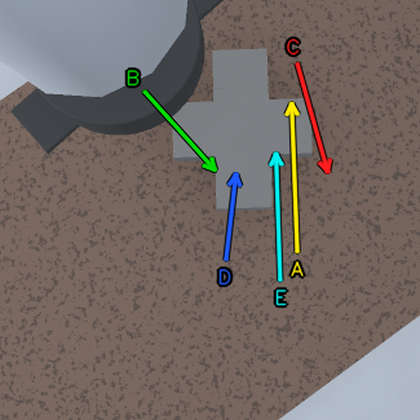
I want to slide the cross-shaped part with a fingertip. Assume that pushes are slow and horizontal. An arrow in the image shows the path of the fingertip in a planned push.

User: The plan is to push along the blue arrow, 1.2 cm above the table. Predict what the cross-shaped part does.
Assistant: It slides along with almost no turn.
